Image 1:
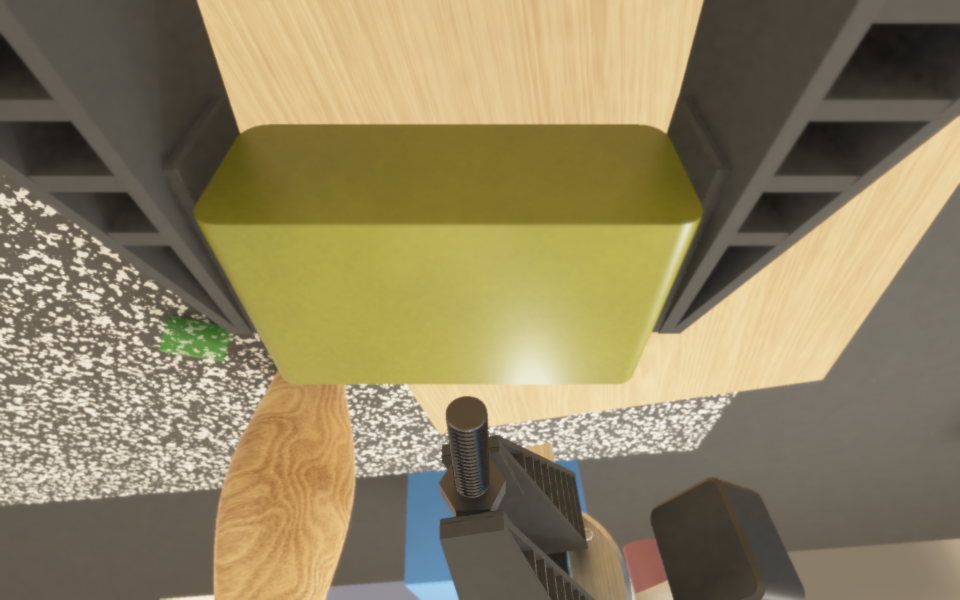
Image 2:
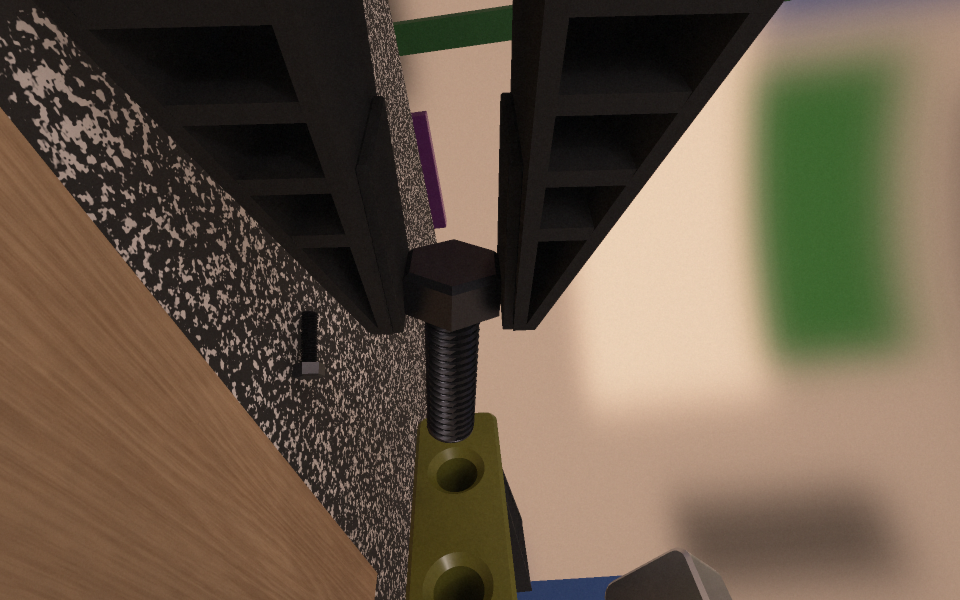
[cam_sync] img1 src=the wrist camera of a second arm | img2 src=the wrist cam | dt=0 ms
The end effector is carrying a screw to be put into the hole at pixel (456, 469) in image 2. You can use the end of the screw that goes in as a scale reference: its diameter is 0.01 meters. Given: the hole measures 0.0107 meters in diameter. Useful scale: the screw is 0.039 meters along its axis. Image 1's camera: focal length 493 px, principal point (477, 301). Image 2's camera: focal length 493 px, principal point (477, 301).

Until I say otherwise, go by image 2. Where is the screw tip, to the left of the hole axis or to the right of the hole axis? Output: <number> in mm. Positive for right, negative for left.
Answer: 0.3

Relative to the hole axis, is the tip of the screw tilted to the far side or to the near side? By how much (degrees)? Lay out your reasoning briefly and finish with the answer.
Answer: If it were straight, the screw would be seen about 44° from end-on
It's seen about 42° from end-on
Its back end leans 44 - 42 = 2° to the near side, so its tip points to the far side
Final answer: 2° to the far side

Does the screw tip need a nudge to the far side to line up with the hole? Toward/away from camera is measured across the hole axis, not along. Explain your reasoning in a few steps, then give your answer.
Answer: Image 2: tip at (450, 425), hole at (456, 469)
Image 1: tip at (466, 412), hole at (403, 332)
Let g be the gap along the axis, d the offset away from image 2's camera, and s the offset to the right in image 2
s ≈ 0.3 mm
In image 2 it looks 8.7 mm out along the axis: 0.64 g + 0.77 d = 8.7
In image 1 it looks 20.4 mm out along the axis: 0.62 g - 0.27 d + 0.73 s = 20.4
Solving: g = 27.5 mm, d = -11.6 mm
Final answer: yes

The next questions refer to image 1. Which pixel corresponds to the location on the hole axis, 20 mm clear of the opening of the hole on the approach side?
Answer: (413, 388)

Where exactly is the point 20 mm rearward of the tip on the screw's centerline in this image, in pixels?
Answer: (470, 459)

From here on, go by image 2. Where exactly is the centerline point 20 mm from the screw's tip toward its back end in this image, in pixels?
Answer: (451, 351)

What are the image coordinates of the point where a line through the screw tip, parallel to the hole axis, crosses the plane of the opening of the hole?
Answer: (463, 507)

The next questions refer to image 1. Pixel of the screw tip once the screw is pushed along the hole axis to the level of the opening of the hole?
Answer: (463, 339)

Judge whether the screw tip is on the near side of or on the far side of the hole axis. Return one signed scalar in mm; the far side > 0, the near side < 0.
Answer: -3.2
